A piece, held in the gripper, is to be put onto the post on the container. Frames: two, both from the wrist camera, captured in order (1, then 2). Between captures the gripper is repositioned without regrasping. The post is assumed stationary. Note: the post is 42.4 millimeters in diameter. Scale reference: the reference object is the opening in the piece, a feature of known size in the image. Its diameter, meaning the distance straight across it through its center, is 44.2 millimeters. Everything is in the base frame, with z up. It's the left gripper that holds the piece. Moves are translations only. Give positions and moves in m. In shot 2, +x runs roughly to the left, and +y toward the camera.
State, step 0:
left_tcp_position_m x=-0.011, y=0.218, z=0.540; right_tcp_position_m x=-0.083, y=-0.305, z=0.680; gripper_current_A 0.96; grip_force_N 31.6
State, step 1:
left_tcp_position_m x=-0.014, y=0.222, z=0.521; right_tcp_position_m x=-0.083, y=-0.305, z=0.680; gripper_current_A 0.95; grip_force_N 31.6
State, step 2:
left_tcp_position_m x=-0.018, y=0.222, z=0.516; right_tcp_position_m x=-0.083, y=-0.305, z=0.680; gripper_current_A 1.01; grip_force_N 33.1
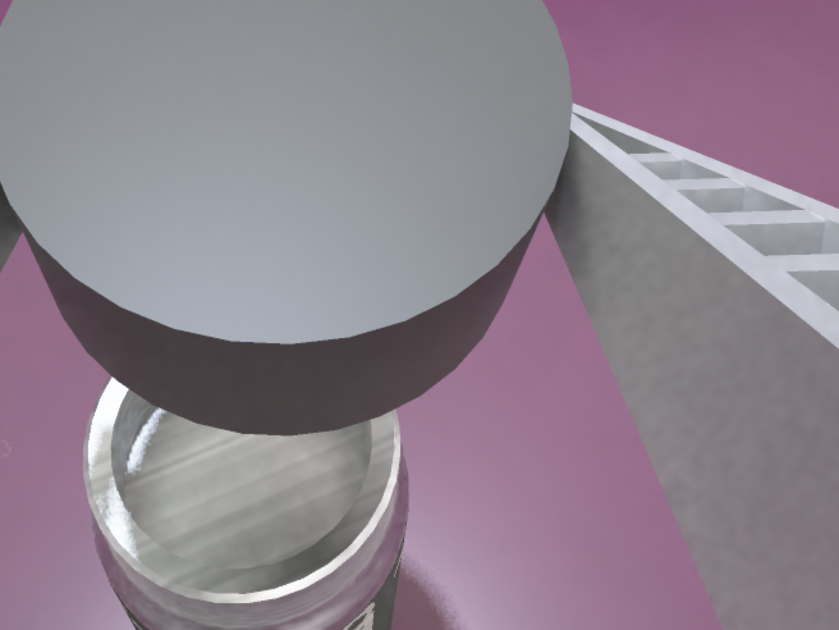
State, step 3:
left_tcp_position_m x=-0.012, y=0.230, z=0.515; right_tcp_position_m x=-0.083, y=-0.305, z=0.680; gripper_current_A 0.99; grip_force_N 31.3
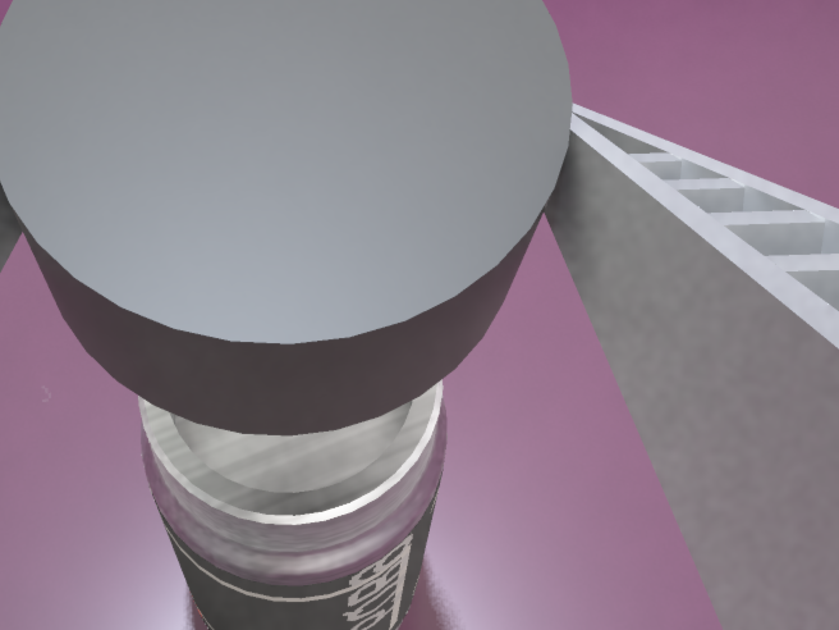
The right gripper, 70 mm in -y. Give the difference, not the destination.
x=0.000, y=-0.070, z=0.000

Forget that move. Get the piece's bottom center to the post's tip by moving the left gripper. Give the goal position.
x=-0.011, y=0.227, z=0.470
